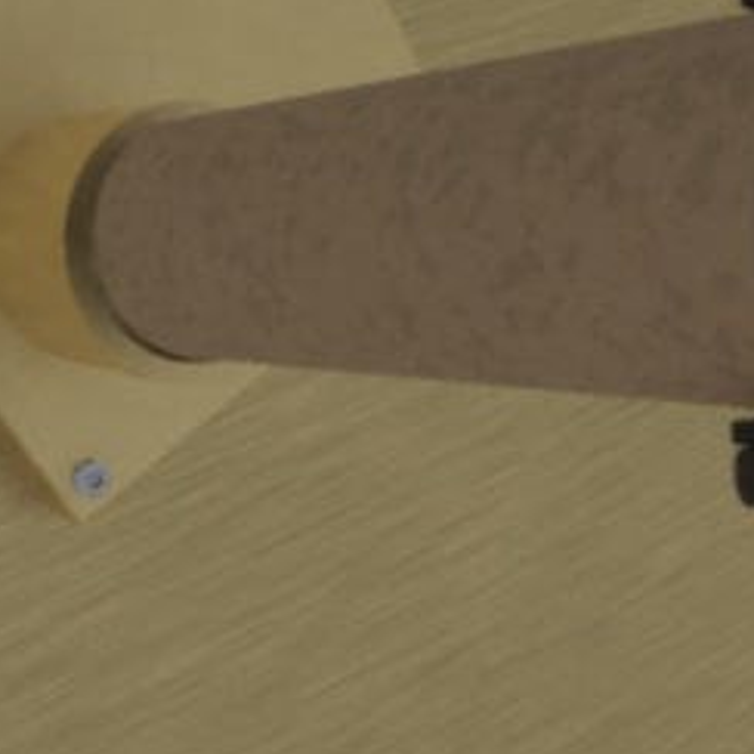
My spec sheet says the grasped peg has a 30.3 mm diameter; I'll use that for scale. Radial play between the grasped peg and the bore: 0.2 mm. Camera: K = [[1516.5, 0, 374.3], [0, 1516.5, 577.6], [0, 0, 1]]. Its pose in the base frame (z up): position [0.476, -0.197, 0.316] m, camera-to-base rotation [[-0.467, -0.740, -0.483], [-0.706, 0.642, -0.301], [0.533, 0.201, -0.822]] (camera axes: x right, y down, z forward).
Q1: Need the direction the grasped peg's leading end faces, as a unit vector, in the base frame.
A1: [-0.01, 0.05, -1.00]
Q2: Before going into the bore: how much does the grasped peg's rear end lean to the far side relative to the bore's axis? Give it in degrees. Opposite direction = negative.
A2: 2
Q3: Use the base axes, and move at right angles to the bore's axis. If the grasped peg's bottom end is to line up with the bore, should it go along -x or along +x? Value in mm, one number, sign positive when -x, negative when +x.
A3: 1.6
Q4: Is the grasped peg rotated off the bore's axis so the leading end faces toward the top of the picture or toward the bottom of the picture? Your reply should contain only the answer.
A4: Down
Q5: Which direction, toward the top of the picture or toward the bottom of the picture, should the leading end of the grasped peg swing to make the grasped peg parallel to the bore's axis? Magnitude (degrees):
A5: Up, 2°
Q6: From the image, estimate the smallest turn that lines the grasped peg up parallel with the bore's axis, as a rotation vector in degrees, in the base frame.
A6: [-3, -1, 0]
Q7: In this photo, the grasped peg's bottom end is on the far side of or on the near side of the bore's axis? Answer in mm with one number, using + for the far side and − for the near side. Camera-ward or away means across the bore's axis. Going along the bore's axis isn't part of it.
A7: -1.6
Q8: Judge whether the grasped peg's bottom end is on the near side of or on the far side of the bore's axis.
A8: Near side
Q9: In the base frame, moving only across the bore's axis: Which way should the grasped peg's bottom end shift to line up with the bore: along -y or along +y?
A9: -y
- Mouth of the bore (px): [197, 246]
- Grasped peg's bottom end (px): [204, 239]
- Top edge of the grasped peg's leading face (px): [204, 117]
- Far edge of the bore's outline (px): [298, 250]
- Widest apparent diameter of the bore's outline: 239 px
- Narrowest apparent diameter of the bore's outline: 211 px
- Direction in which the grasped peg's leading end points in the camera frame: [-0.56, -0.16, 0.81]
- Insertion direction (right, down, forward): [-0.53, -0.20, 0.82]
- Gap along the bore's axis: 5.3 mm
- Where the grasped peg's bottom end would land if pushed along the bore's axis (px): [186, 239]
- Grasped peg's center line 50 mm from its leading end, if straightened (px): [421, 248]
